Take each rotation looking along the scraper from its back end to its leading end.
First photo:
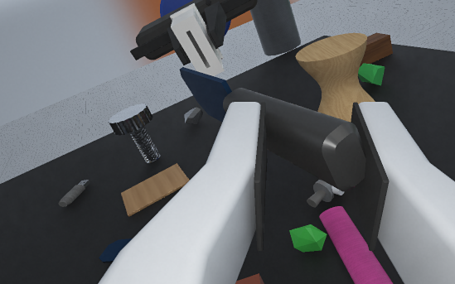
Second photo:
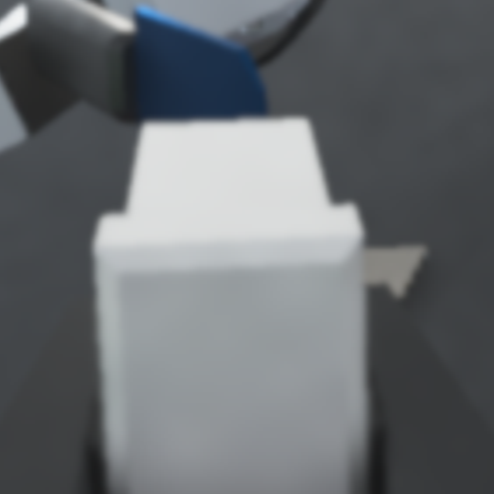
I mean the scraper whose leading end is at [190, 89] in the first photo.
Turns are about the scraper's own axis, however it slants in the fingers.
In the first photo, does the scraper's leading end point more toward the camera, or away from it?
Away
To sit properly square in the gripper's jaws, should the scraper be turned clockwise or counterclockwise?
Clockwise
